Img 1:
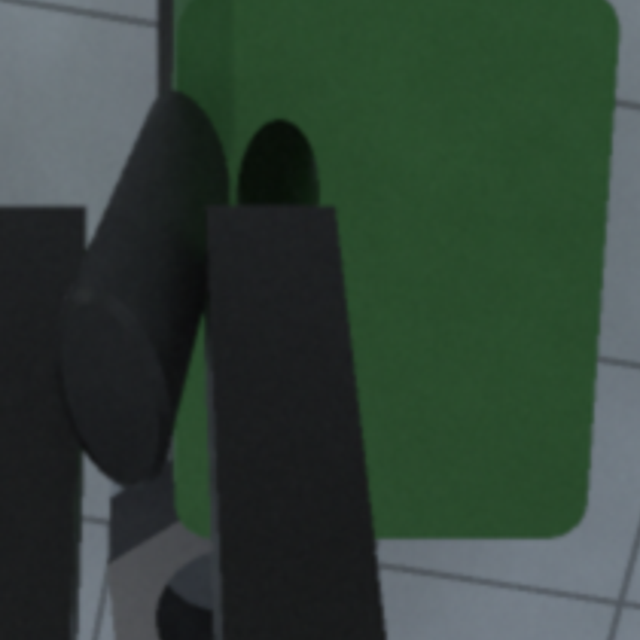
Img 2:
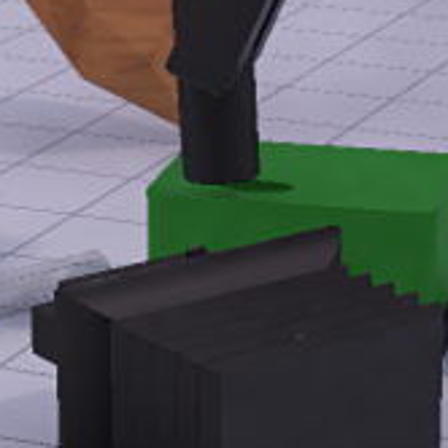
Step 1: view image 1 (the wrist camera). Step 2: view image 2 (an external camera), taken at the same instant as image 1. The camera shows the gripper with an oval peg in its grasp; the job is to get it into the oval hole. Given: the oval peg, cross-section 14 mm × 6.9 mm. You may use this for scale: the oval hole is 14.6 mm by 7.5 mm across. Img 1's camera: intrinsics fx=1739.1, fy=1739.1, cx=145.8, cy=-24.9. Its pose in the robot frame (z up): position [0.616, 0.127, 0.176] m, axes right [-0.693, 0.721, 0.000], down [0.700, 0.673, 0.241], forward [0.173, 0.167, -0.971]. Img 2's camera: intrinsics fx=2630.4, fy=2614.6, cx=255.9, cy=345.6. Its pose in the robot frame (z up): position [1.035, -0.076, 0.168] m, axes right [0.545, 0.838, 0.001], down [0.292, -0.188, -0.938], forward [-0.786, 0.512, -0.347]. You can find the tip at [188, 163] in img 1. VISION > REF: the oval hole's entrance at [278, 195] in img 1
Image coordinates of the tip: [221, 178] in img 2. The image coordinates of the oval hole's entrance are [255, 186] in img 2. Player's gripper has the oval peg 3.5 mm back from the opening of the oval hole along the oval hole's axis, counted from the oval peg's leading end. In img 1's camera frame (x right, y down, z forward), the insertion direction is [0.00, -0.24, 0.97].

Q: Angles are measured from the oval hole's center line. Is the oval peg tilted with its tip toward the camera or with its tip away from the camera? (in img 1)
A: It's tilted 2.2° with its tip away from the camera.
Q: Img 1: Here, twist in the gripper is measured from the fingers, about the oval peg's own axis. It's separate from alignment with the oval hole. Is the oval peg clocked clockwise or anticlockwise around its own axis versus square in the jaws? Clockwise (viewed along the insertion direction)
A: Anticlockwise
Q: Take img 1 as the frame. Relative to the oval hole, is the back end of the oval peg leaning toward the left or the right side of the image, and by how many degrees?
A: Toward the left side, 7.4 degrees
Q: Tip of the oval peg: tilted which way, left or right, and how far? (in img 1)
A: 7.4° to the right
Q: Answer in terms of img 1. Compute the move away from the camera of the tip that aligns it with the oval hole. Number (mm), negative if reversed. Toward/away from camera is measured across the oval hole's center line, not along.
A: +5.5
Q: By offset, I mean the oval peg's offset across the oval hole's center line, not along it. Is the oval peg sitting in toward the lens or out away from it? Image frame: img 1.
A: in
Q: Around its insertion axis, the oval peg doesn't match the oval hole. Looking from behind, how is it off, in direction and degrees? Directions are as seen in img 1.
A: Counter-clockwise by 14.3°
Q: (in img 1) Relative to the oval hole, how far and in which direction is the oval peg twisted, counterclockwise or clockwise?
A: It's twisted 14.3° counterclockwise.
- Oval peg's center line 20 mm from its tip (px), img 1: [159, 248]
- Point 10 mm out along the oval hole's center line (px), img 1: [286, 238]
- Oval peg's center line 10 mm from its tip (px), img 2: [218, 127]
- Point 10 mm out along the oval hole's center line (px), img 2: [255, 133]
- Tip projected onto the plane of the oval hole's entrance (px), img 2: [221, 197]
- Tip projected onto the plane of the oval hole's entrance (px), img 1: [187, 149]
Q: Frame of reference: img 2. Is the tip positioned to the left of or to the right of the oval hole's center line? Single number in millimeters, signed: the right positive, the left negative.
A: -6.2
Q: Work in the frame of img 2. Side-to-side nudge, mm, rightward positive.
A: 6.2 mm
